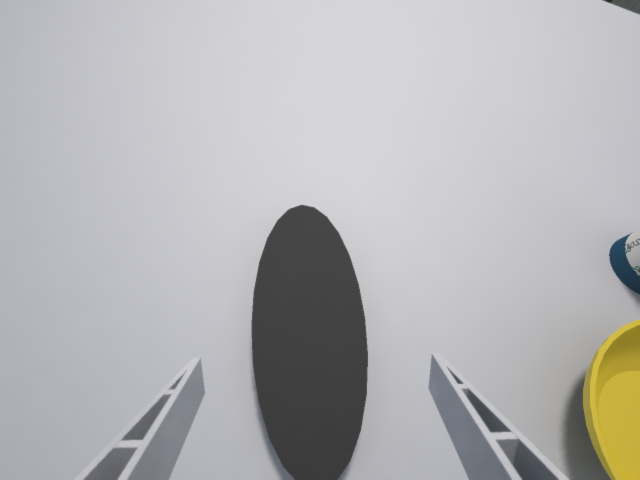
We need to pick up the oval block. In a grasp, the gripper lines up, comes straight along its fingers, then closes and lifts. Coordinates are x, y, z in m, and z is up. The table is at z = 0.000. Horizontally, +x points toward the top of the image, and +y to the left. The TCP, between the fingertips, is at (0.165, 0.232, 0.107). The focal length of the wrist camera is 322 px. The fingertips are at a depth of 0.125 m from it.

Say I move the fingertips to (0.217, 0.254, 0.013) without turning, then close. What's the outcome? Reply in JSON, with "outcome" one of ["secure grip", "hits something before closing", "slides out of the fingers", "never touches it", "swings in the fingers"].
{"outcome": "hits something before closing"}

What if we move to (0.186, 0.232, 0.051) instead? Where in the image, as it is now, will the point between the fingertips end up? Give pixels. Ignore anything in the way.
(317, 336)

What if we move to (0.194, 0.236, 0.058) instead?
(311, 321)

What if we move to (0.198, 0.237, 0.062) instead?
(308, 312)

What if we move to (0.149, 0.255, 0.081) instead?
(264, 414)

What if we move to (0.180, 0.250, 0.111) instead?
(272, 331)

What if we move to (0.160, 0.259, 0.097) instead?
(251, 386)

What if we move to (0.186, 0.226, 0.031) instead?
(327, 341)
